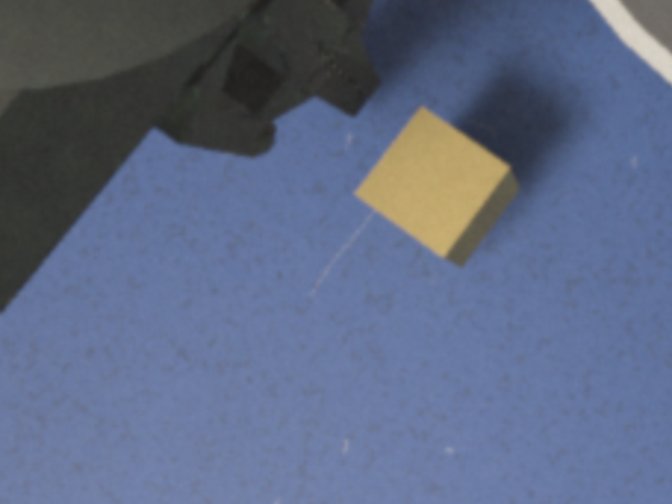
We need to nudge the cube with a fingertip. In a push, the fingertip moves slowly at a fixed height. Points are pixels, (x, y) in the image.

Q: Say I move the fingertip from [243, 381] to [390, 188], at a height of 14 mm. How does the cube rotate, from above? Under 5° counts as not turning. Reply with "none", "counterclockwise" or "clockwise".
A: clockwise

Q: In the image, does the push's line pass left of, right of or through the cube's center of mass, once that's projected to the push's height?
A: Left of it

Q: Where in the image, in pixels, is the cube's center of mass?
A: [442, 191]

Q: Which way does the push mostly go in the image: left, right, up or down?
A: up
